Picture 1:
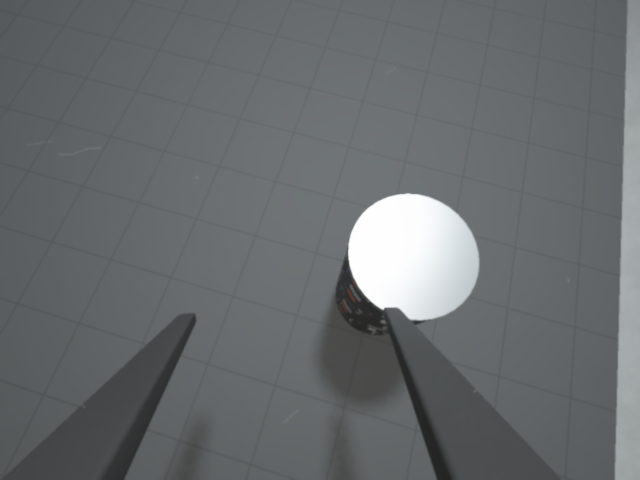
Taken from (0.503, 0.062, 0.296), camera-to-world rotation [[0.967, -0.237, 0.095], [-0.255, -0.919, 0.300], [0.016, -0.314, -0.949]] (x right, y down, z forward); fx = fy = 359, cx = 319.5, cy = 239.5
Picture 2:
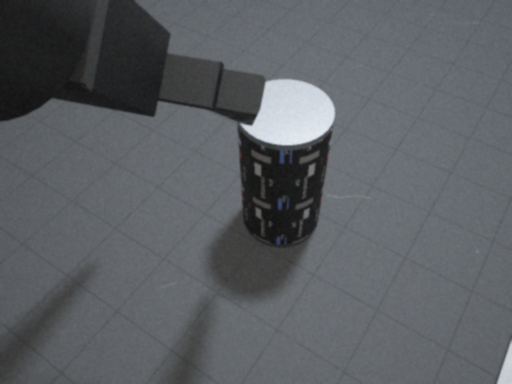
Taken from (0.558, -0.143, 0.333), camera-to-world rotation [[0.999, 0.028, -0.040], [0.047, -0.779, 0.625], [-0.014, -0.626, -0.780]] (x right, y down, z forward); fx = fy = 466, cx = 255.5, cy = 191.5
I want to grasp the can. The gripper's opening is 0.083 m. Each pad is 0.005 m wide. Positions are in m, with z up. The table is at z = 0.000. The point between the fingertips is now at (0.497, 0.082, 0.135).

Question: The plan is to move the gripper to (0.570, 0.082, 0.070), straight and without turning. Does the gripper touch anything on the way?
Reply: Yes.

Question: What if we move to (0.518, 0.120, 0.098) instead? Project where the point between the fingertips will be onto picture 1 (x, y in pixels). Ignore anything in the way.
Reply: (314, 249)

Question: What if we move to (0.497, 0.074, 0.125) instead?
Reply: (295, 333)

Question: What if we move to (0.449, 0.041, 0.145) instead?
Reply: (186, 453)

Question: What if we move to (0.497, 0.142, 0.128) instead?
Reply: (264, 200)
